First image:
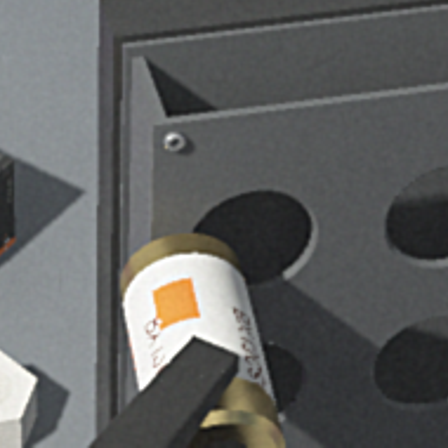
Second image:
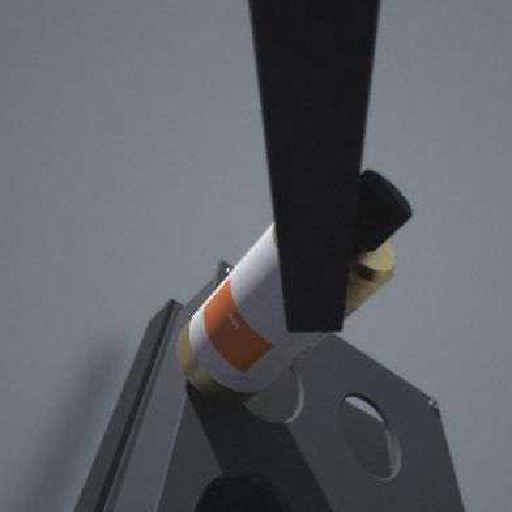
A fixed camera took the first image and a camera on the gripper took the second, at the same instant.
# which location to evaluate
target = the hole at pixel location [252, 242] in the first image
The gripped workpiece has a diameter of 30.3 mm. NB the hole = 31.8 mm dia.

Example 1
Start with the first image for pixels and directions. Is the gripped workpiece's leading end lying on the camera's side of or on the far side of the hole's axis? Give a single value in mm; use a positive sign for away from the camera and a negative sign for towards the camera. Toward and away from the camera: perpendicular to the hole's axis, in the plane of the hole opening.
0.1
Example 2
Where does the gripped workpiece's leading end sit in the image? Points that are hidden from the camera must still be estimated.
[179, 273]
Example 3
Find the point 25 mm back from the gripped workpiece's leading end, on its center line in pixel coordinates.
[195, 345]
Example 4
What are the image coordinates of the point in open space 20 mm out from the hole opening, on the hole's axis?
[273, 296]
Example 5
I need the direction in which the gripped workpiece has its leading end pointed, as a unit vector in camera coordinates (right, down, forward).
[-0.10, -0.57, 0.82]
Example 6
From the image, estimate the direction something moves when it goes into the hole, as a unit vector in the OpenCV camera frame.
[-0.17, -0.54, 0.82]
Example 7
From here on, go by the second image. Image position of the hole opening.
[266, 375]
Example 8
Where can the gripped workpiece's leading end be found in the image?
[219, 361]
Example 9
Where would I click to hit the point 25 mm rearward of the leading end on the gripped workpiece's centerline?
[265, 315]
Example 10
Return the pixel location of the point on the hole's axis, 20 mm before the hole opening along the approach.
[306, 344]
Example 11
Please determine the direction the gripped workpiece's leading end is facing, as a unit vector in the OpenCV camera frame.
[-0.62, 0.62, 0.49]
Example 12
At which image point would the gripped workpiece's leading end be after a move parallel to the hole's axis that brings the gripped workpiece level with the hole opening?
[217, 363]
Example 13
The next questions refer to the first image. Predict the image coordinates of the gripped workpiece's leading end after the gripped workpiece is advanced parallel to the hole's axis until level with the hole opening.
[178, 269]
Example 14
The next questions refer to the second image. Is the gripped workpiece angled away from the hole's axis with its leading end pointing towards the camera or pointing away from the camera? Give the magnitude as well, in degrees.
4 deg away
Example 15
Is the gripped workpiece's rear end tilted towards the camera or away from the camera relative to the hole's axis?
Towards
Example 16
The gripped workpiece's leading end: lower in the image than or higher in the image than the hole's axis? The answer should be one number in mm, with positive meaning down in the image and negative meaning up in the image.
-12.8
